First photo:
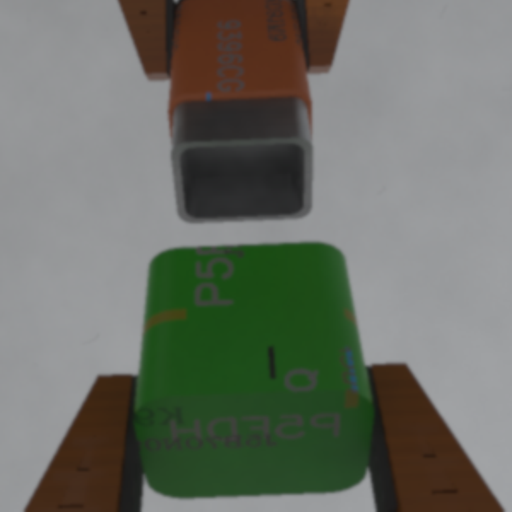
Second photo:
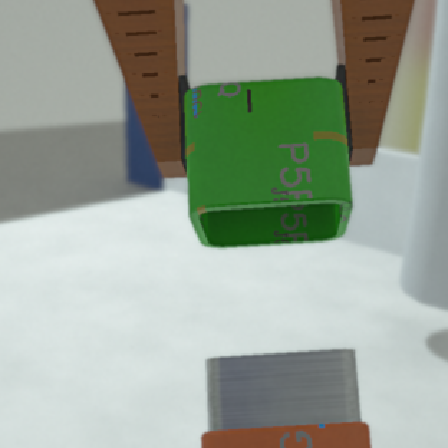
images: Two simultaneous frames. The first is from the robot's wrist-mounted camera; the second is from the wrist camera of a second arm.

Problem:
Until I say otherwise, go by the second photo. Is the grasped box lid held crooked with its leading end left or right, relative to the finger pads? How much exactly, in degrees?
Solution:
0.0 degrees
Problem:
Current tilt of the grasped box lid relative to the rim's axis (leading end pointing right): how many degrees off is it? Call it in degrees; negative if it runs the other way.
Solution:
0.0
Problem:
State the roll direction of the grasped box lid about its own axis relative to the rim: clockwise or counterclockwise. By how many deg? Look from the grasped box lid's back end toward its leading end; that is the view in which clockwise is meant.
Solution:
0.0 degrees
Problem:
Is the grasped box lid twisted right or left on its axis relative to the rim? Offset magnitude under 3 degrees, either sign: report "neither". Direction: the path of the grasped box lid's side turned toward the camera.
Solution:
neither
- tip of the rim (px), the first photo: (243,182)
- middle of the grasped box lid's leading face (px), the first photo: (248,297)
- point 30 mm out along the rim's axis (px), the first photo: (250,351)
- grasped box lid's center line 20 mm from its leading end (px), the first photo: (255,446)
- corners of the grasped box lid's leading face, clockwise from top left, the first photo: (144,246), (347,238), (341,342), (160,349)
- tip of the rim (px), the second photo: (280,360)
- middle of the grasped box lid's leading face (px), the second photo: (271,226)
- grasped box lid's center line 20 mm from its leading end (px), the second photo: (264,115)
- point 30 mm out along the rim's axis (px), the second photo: (268,179)
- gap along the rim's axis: 21.8 mm
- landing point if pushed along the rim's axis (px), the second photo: (280,360)
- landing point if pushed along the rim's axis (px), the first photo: (243,182)
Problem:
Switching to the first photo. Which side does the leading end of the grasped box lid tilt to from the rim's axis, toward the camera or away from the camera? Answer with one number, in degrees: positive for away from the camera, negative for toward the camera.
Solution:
0.0
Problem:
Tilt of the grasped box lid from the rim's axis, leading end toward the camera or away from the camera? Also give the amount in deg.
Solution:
0.0 degrees
